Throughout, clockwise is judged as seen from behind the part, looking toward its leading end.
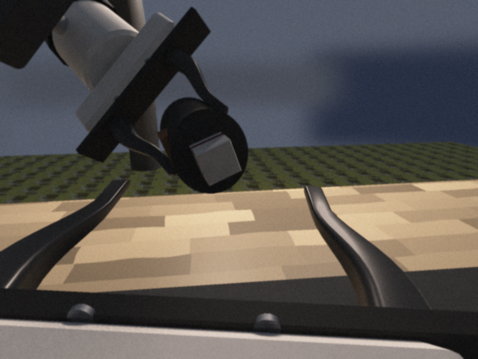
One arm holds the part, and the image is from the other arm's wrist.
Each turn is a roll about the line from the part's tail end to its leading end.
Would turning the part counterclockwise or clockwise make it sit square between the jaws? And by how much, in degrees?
27° clockwise
